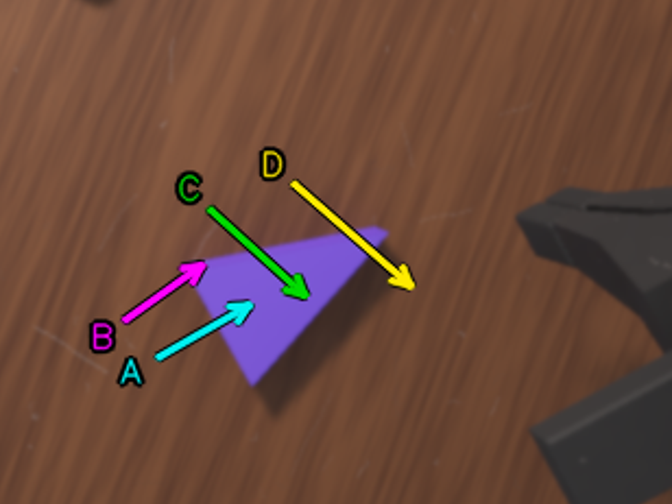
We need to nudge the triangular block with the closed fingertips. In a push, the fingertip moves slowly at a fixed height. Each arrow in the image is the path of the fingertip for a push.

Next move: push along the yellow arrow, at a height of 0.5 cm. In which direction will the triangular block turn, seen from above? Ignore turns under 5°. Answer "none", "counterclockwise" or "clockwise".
clockwise
